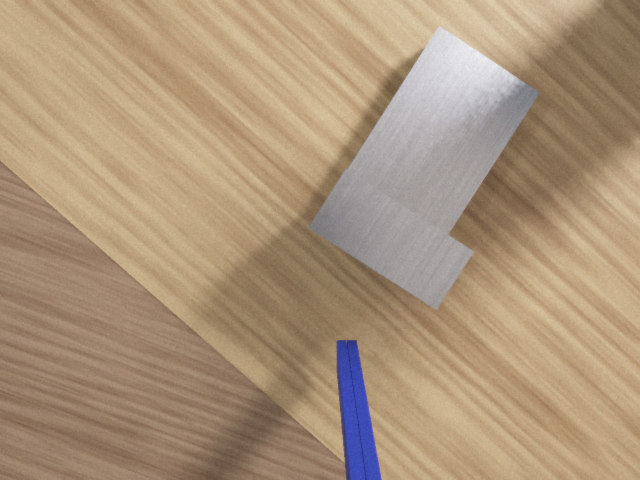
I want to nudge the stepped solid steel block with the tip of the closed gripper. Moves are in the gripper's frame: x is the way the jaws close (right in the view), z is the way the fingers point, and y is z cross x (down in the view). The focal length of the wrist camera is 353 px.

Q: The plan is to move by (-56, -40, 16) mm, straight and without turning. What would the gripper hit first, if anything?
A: Nothing

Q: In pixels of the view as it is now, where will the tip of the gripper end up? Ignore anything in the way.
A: (182, 236)

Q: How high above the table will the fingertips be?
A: 16 mm

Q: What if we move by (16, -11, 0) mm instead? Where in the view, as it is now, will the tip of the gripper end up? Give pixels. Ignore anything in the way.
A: (392, 328)

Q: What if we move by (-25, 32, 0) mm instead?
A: (282, 420)
